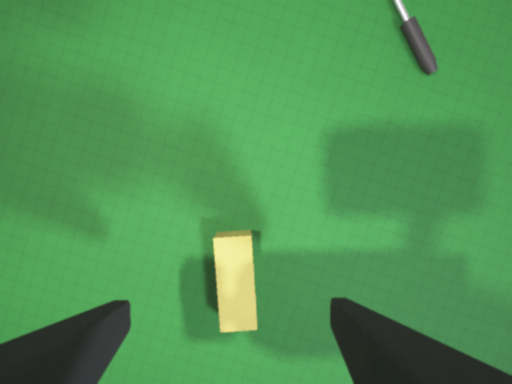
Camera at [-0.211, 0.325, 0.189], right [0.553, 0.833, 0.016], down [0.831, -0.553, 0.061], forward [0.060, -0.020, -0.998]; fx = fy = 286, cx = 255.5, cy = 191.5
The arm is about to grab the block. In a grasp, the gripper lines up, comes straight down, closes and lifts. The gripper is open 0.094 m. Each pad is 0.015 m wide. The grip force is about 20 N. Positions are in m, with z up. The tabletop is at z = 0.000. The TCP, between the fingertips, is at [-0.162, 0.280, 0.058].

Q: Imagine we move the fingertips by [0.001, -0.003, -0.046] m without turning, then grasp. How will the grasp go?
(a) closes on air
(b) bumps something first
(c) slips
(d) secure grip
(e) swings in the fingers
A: d
